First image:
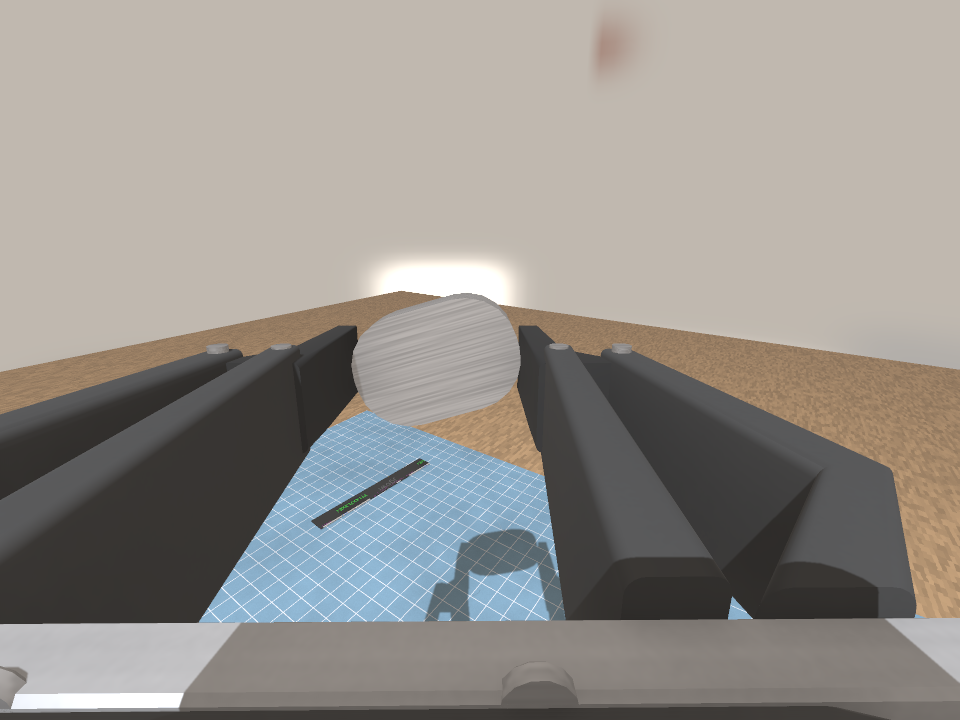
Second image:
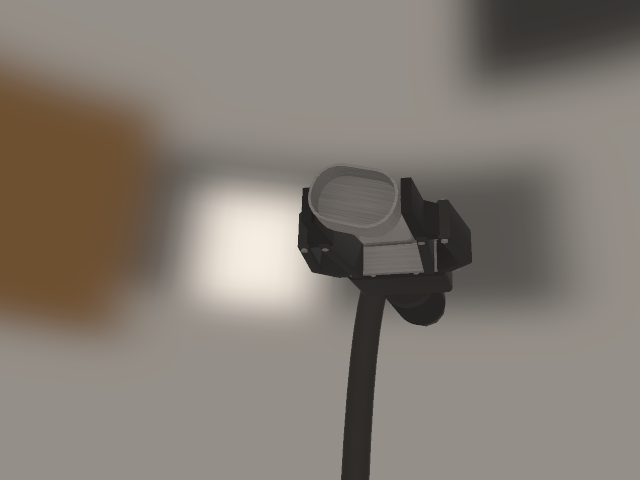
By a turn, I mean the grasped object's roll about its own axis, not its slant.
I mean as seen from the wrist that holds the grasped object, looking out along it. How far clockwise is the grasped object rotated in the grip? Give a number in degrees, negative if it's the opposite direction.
-16.0
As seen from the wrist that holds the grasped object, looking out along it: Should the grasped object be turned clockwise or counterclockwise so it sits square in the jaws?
clockwise
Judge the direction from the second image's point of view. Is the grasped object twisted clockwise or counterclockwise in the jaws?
clockwise
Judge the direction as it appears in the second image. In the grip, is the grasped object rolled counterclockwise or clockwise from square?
clockwise
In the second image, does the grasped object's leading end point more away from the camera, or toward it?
toward
